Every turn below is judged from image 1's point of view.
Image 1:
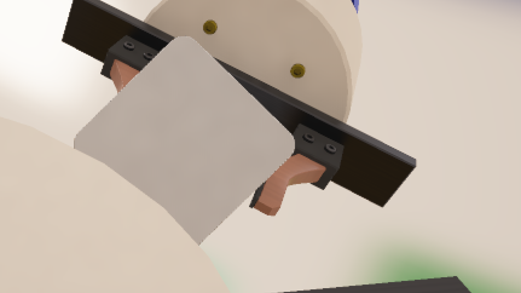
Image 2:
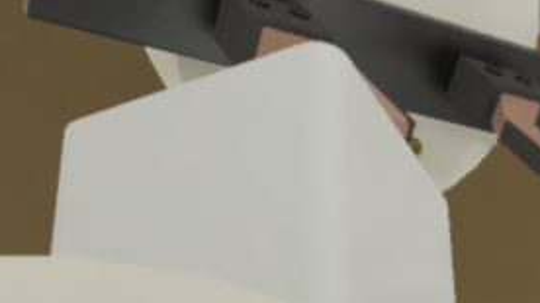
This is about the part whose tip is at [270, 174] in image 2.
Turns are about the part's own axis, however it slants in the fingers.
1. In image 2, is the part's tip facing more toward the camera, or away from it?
away

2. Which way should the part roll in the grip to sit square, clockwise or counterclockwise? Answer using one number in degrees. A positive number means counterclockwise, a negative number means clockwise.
17

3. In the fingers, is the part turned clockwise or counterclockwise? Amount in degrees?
17° clockwise
